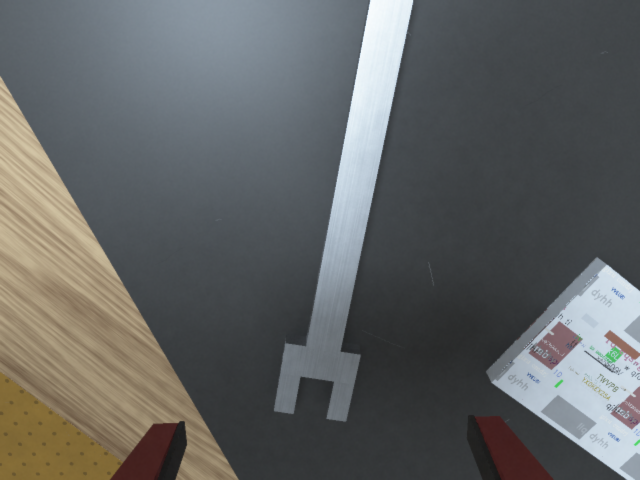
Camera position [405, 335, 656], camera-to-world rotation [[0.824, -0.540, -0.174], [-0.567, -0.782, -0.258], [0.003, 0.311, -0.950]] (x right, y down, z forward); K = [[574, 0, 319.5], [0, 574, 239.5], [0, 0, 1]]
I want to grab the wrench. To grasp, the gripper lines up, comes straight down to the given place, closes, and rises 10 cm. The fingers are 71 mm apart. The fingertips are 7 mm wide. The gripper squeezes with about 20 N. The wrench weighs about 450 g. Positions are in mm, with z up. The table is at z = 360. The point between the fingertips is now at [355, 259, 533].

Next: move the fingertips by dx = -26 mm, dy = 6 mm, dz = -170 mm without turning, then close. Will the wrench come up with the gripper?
No
